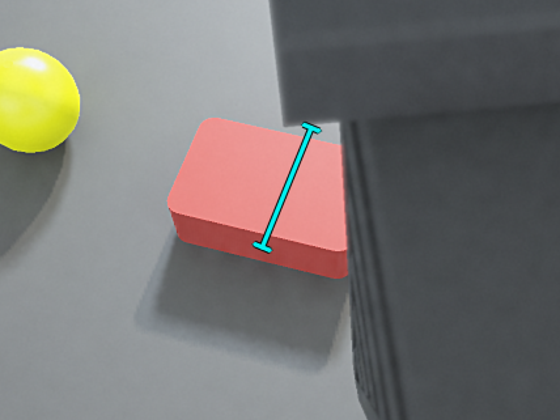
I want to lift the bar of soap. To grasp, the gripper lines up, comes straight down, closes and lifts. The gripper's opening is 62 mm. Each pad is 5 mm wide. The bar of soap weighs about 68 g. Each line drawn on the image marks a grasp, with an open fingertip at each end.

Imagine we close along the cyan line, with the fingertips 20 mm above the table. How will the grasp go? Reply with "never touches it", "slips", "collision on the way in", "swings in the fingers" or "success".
success
